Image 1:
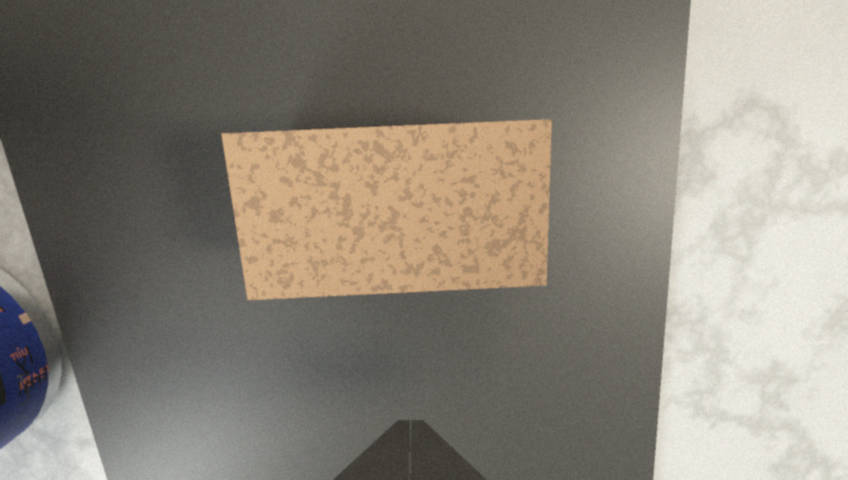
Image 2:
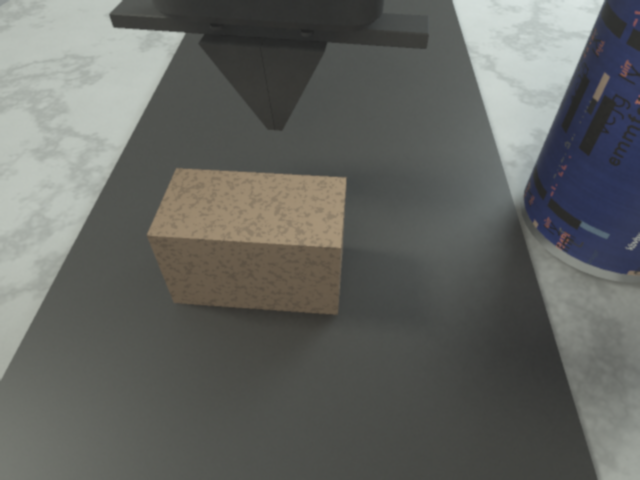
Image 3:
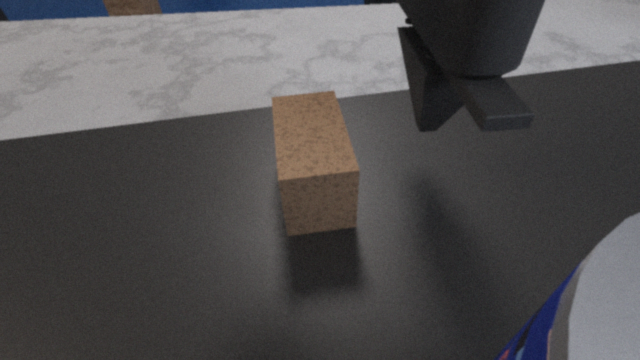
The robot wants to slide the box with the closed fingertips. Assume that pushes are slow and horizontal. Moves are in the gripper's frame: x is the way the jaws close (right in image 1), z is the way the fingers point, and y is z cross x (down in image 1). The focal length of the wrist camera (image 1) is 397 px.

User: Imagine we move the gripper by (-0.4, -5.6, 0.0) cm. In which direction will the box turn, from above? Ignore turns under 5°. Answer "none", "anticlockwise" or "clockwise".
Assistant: none

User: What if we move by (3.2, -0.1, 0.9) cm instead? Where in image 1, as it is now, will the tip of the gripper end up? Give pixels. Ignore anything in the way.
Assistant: (520, 410)

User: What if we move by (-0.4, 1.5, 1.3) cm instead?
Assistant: (397, 445)
